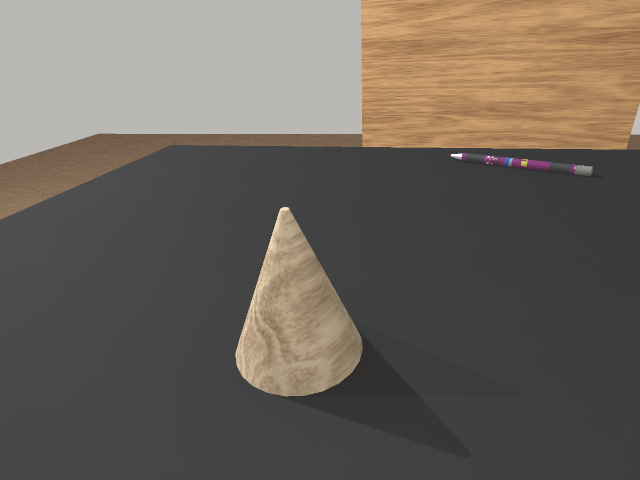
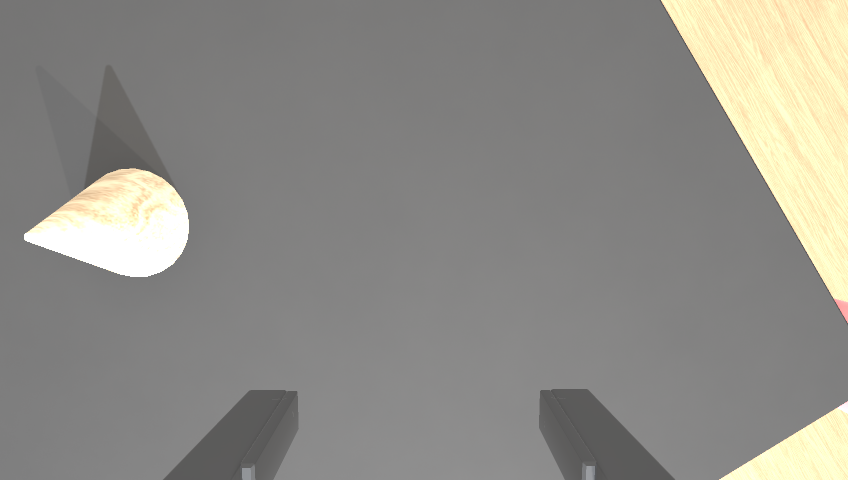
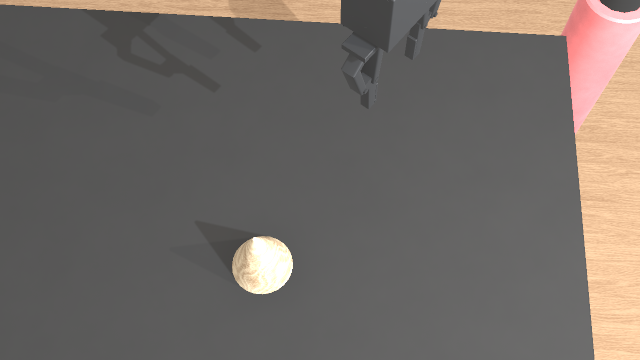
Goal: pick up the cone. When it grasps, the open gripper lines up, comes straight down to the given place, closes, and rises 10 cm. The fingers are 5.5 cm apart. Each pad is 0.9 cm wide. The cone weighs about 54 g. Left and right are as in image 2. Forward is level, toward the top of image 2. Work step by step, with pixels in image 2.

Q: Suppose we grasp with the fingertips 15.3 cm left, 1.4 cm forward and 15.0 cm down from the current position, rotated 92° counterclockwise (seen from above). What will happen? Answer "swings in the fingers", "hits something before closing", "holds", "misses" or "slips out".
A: Open fingertips: (130, 204) and (140, 305)
Their height above the table: 2.9 cm
Way in: a finger hits the cone at (110, 205).
Answer: hits something before closing
